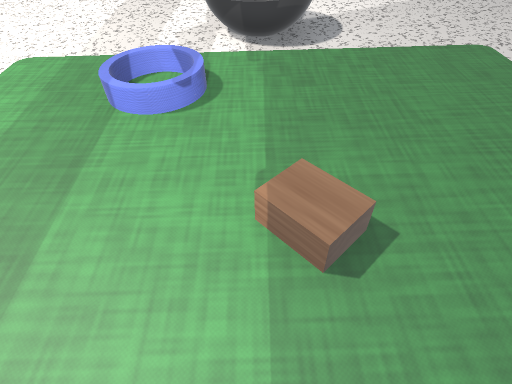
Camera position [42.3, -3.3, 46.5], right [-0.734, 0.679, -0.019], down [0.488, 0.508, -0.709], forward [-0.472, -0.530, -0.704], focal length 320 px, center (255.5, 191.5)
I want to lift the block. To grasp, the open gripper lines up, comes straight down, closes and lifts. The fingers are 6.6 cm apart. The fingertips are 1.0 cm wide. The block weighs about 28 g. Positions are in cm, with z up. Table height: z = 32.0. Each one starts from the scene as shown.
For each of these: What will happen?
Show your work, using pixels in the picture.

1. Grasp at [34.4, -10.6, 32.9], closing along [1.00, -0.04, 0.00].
Open fingertips: [226, 267] and [317, 202]
Their height above the table: 0.9 cm
Way in: a finger hits the block at [326, 187].
Answer: A finger hits the block on the way in.

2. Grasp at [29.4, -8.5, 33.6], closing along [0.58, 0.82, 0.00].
Open fingertips: [346, 160] and [391, 244]
Their height above the table: 1.6 cm
Way in: clear.
The fingers overlap it by 0.8 cm from their tips.
They meet a corner or a slope.
That's too steep for friction to hold.
Answer: It slips out as the fingers close.

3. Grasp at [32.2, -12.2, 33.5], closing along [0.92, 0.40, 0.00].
Open fingertips: [261, 230] and [301, 156]
Their height above the table: 1.5 cm
Way in: clear.
The fingers overlap it by 0.9 cm from their tips.
Width at the pads: 4.3 cm
Once gripped, the pads press on it about 10° from head-on.
Weight: about 28 g
Center of mass: [311, 210], 2.0 cm horizontally from the middle of where it's gripped
The pads can hold that.
Answer: It's held firmly, and lifts cleanly.

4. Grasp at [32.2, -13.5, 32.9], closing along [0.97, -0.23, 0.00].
Open fingertips: [219, 203] and [311, 166]
Their height above the table: 0.9 cm
Way in: clear.
The fingers overlap it by 1.5 cm from their tips.
They meet a corner or a slope.
That's too steep for friction to hold.
Answer: It slips out as the fingers close.

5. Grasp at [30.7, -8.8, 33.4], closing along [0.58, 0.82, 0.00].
Open fingertips: [329, 168] and [370, 258]
Their height above the table: 1.4 cm
Way in: clear.
The fingers overlap it by 0.9 cm from their tips.
They meet a corner or a slope.
That's too steep for friction to hold.
Answer: It slips out as the fingers close.

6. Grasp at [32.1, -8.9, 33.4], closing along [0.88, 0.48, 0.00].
Open fingertips: [318, 271] and [338, 179]
Their height above the table: 1.4 cm
Way in: clear.
The fingers overlap it by 1.0 cm from their tips.
Width at the pads: 4.8 cm
Once gripped, the pads press on it about 10° from head-on.
Weight: about 28 g
Center of mass: [311, 210], 1.2 cm horizontally from the middle of where it's gripped
The pads can hold that.
Answer: It's held firmly, and lifts cleanly.

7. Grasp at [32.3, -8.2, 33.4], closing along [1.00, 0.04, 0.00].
Open fingertips: [296, 268] and [370, 195]
Their height above the table: 1.4 cm
Way in: clear.
The fingers overlap it by 1.0 cm from their tips.
Width at the pads: 3.9 cm
Once gripped, the pads press on it head-on.
Weight: about 28 g
Center of mass: [311, 210], 1.8 cm horizontally from the middle of where it's gripped
The pads can hold that.
Answer: It's held firmly, and lifts cleanly.

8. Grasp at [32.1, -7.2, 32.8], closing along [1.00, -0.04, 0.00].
Open fingertips: [309, 283] and [389, 213]
Their height above the table: 0.8 cm
Way in: clear.
The fingers overlap it by 1.6 cm from their tips.
Width at the pads: 3.9 cm
Once gripped, the pads press on it head-on.
Weight: about 28 g
Center of mass: [311, 210], 2.5 cm horizontally from the middle of where it's gripped
The pads can hold that.
Answer: It's held firmly, and lifts cleanly.
